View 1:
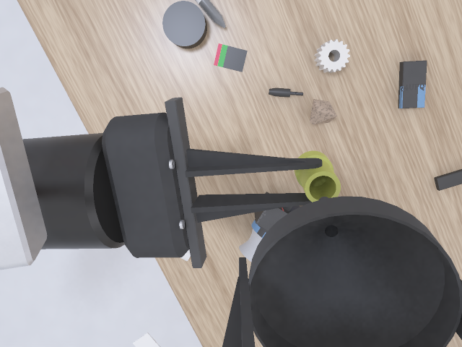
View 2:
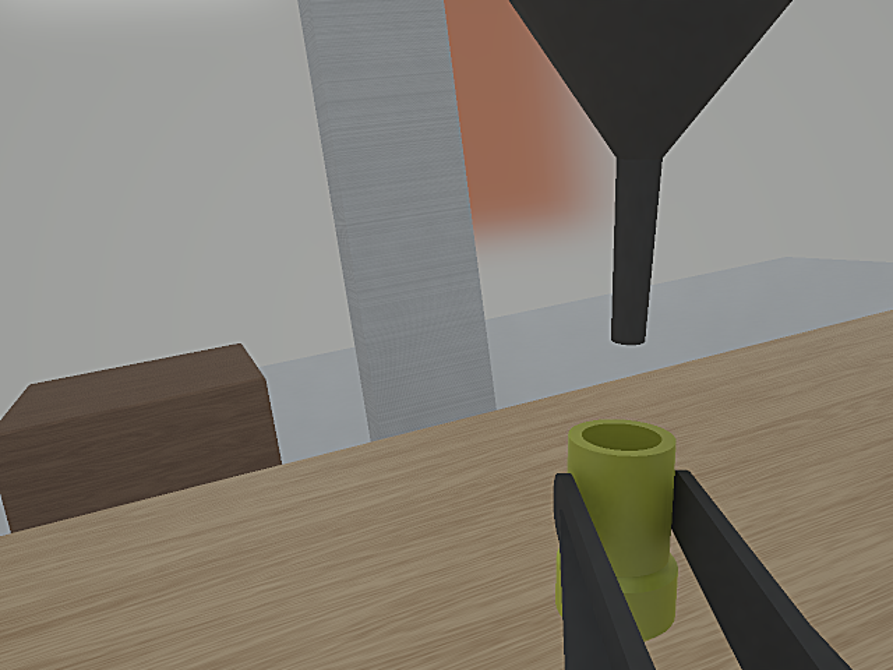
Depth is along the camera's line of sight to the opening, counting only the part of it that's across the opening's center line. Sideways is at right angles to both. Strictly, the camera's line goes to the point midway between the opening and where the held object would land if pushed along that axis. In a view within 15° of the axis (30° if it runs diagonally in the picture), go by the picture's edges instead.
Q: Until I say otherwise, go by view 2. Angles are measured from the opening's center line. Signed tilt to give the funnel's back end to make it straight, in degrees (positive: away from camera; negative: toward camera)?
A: +5°
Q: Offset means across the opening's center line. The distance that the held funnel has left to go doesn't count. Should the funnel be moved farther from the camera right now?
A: Yes
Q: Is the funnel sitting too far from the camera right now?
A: No
